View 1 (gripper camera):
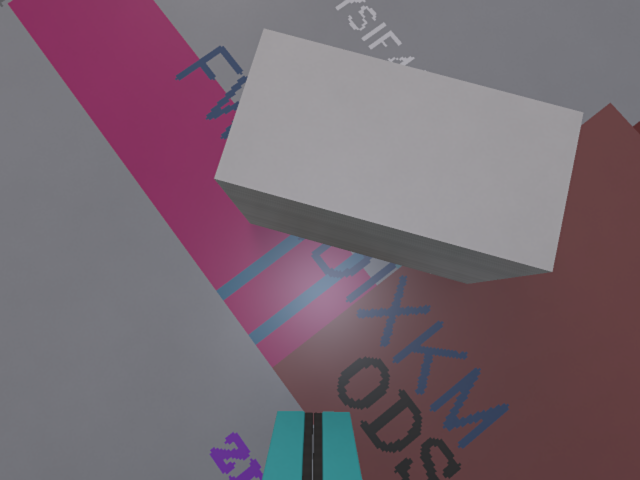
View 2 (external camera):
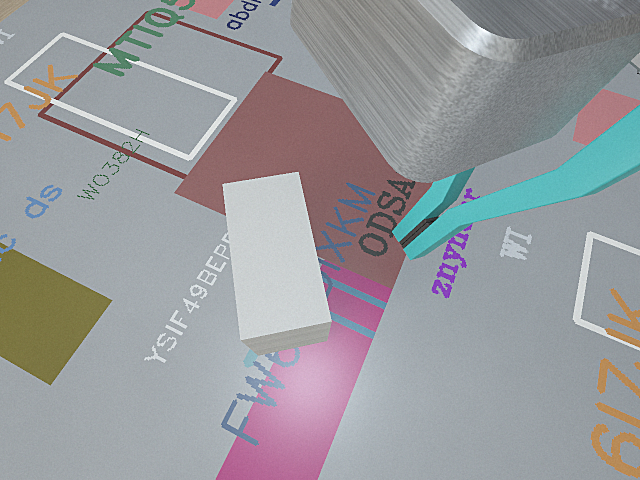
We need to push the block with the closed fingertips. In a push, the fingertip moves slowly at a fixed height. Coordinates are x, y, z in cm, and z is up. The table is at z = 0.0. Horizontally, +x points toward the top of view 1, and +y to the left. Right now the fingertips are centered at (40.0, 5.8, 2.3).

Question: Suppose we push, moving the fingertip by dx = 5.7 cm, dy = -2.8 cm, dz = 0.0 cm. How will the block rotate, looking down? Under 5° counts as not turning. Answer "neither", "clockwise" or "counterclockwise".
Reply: counterclockwise

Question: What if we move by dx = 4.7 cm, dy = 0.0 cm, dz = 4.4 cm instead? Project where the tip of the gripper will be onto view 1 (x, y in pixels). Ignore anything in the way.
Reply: (312, 175)
